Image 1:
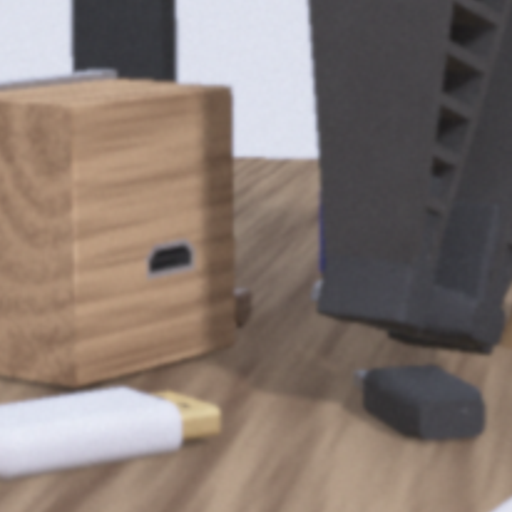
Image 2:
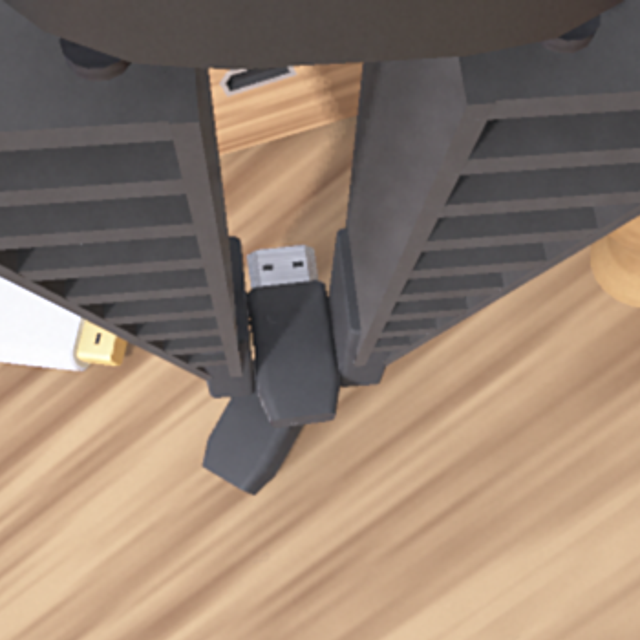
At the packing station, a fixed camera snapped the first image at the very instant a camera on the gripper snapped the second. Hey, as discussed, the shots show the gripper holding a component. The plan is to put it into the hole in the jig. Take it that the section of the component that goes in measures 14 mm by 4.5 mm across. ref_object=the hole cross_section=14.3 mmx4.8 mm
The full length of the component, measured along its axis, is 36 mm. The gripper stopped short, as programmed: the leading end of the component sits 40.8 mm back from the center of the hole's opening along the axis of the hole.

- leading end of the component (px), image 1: (329, 294)
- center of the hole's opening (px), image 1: (170, 258)
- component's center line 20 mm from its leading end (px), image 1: (414, 310)
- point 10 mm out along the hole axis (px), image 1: (207, 262)
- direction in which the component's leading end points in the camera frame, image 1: [-0.77, -0.14, 0.62]
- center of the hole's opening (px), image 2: (256, 75)
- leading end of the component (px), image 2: (280, 251)
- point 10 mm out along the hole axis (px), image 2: (259, 114)
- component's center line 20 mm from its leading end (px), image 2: (292, 342)
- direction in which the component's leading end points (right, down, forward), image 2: [-0.14, -0.97, 0.21]
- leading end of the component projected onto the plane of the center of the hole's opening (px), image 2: (263, 86)
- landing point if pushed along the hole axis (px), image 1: (171, 276)
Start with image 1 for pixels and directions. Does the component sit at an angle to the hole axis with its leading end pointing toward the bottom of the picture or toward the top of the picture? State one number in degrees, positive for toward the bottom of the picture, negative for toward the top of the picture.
-3
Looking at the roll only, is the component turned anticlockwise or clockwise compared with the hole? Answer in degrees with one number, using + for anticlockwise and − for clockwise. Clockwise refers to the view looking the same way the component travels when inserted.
-20
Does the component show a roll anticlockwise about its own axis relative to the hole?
no
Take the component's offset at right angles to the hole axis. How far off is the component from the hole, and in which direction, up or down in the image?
3.8 mm down
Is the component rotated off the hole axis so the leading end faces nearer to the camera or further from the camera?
nearer
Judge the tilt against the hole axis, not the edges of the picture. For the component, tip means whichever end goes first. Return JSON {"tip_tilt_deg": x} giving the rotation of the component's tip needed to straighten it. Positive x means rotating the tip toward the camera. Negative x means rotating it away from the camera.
{"tip_tilt_deg": -2}
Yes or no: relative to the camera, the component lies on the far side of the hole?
Yes
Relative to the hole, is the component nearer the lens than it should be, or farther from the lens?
Farther
